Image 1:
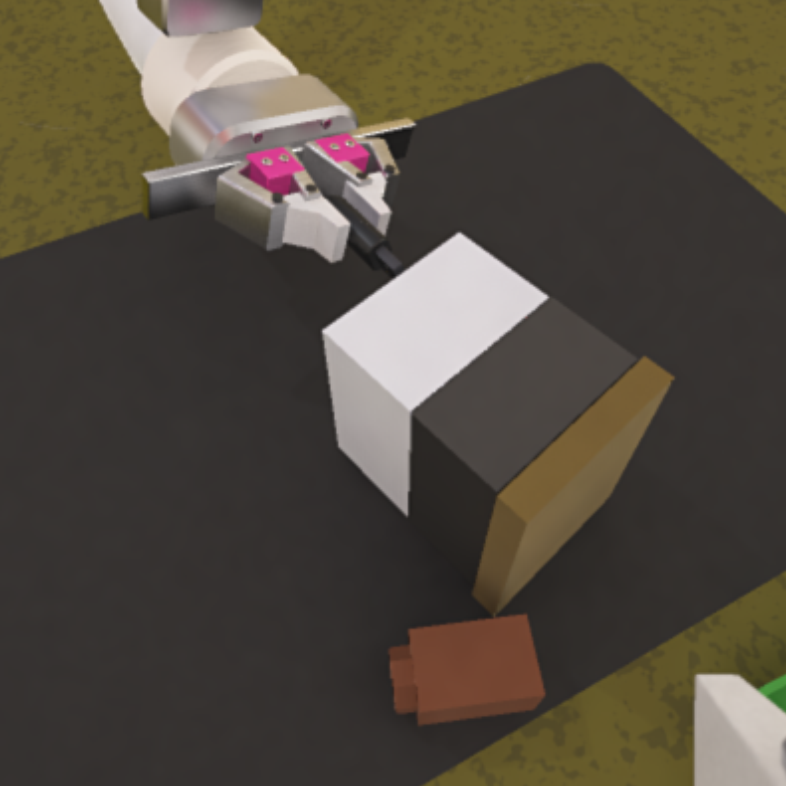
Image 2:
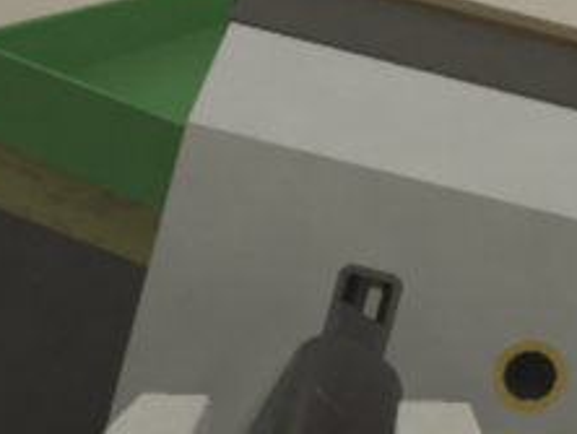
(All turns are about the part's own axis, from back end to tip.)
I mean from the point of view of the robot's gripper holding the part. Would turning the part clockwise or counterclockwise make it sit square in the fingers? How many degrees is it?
31° counterclockwise
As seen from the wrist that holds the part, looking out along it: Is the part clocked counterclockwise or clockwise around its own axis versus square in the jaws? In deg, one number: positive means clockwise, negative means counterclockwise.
+31
